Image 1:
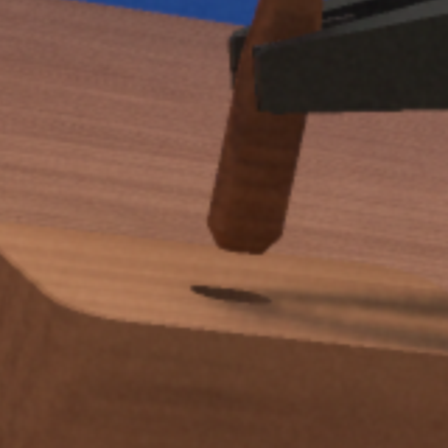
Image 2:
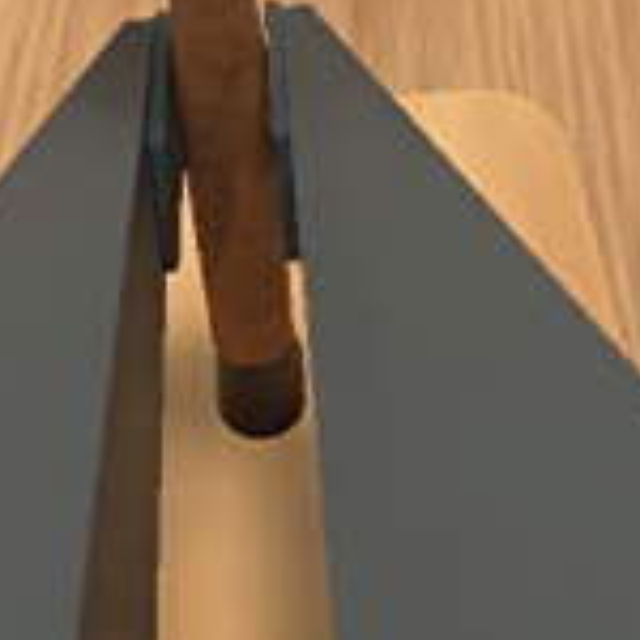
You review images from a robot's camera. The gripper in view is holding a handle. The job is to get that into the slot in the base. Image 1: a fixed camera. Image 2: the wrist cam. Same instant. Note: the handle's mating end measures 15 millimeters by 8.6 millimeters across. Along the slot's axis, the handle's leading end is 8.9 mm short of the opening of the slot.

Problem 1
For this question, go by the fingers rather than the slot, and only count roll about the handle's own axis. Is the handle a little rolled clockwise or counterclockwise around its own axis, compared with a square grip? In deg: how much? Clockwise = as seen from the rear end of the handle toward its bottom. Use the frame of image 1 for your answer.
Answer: 0°
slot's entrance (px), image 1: (230, 294)
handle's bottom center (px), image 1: (240, 249)
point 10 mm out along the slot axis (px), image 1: (241, 244)
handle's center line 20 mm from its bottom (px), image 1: (261, 148)
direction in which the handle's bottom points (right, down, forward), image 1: [-0.17, 0.96, 0.21]
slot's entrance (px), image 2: (259, 375)
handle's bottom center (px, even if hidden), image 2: (253, 328)
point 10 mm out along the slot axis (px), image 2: (253, 322)
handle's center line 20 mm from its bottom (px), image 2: (238, 207)
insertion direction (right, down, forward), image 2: [0.09, 0.71, 0.69]
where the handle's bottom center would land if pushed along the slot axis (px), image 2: (259, 375)
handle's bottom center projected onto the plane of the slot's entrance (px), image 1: (230, 294)
